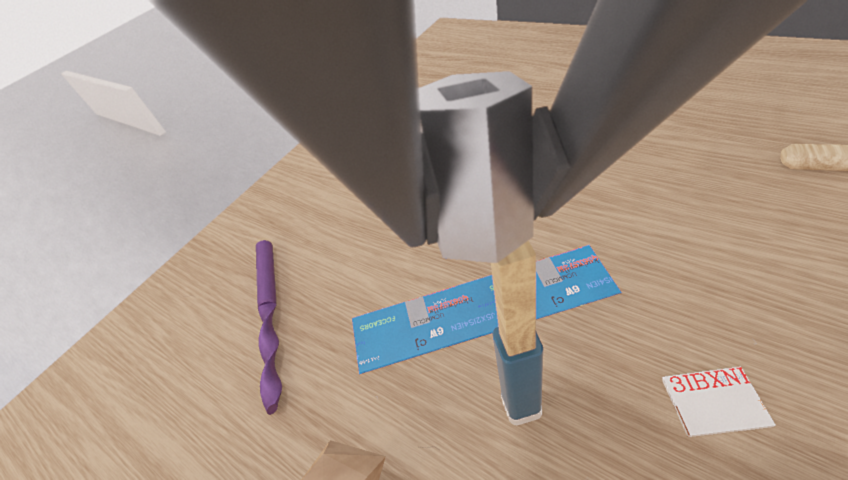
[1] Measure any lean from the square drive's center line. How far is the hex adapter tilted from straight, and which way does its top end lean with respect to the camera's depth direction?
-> 14 degrees, top end away from the camera
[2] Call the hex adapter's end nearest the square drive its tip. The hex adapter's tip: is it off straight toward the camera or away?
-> Toward, by 14°.
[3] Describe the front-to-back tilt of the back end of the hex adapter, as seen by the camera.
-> Leaning away from the camera
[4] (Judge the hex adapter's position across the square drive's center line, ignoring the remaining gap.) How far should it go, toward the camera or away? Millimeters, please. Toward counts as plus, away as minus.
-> -3.7 mm
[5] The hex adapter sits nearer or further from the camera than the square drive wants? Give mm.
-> Nearer, 3.7 mm.
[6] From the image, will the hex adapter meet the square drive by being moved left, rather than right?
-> No
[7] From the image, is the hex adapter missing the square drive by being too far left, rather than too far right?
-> Yes
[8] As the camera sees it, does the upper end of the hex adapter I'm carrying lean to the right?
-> Yes
